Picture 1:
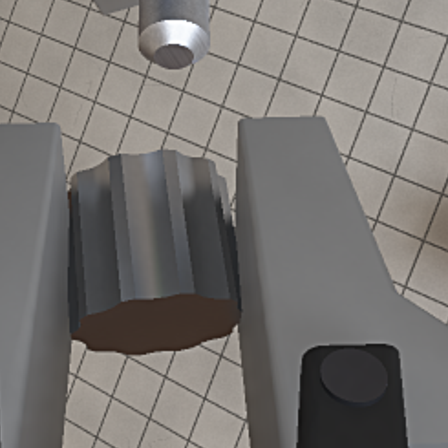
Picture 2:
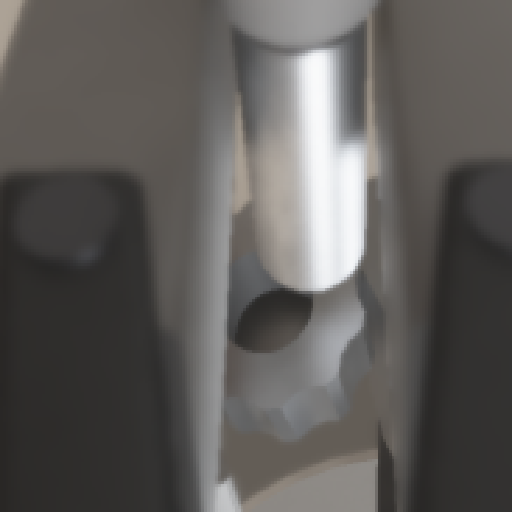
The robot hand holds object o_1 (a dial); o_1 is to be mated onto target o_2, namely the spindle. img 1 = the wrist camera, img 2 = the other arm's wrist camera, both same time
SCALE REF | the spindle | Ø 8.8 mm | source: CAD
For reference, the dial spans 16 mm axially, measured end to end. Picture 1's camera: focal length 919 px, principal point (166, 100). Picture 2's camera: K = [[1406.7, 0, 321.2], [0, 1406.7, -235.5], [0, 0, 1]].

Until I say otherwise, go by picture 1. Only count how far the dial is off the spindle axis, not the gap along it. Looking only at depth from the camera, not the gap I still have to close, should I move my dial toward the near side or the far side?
Toward the near side.

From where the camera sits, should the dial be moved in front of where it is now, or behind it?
in front

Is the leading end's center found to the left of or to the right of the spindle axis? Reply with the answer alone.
left

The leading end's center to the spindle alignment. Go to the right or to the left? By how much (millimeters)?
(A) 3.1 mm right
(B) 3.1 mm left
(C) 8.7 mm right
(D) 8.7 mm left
A

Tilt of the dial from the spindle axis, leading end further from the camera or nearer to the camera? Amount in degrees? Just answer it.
nearer, 5 deg

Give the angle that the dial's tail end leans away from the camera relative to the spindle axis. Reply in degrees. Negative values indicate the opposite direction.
5

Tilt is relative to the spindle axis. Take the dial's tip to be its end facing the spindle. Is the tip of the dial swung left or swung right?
It's swung left.

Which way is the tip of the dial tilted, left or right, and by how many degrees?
Left, 7 degrees
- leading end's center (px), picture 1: (144, 190)
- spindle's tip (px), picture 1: (173, 56)
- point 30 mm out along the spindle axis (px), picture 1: (172, 287)
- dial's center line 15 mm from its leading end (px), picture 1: (159, 319)
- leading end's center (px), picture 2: (264, 300)
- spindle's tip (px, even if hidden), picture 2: (310, 247)
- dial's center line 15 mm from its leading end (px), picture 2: (282, 339)
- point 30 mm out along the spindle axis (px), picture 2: (316, 380)
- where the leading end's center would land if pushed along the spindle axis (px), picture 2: (255, 221)
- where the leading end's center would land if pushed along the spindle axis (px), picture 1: (147, 77)
